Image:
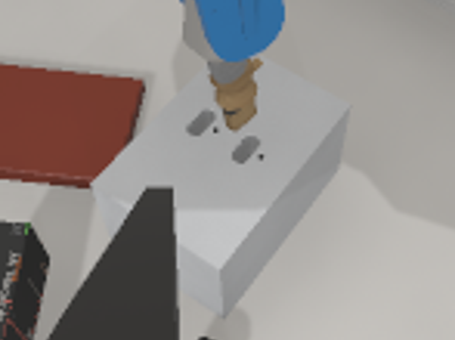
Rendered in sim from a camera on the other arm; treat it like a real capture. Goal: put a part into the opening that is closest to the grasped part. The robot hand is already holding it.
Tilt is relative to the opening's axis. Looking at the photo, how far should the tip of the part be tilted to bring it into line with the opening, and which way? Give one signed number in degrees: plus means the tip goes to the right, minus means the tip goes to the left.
-6°
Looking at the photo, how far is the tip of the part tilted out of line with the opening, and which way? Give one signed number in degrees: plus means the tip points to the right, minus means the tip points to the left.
6°
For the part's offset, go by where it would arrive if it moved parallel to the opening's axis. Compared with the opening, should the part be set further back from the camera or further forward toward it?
Further forward
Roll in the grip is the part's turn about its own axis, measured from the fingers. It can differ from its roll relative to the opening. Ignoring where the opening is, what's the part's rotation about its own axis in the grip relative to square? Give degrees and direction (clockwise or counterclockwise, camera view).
16° counterclockwise
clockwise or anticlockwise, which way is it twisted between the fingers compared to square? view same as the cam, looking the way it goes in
anticlockwise
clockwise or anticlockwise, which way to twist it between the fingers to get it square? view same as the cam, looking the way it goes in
clockwise
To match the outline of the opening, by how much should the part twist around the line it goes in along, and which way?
Anticlockwise, 11°.
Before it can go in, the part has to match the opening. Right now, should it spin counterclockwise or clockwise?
counterclockwise
